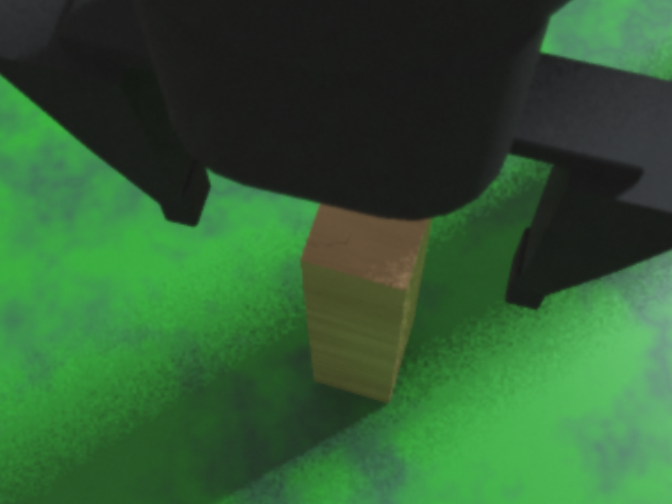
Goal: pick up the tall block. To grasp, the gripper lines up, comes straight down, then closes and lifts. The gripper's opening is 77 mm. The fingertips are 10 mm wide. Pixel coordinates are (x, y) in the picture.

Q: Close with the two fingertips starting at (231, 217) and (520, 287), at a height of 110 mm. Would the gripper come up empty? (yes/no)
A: no
